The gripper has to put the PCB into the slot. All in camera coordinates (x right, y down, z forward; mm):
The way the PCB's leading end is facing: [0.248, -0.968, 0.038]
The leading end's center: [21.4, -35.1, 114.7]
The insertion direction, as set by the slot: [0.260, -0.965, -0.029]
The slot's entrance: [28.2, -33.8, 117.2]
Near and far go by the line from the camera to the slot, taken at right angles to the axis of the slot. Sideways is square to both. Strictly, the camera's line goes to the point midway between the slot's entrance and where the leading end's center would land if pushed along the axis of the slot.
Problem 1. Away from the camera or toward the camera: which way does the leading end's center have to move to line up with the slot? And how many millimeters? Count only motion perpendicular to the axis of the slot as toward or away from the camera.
Away, 3.3 mm
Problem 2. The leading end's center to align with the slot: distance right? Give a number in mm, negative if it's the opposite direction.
6.5
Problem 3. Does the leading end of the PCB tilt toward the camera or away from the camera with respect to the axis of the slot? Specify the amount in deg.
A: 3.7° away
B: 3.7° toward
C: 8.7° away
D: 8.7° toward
A
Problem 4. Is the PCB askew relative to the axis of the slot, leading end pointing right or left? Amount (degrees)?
Left, 1.2°
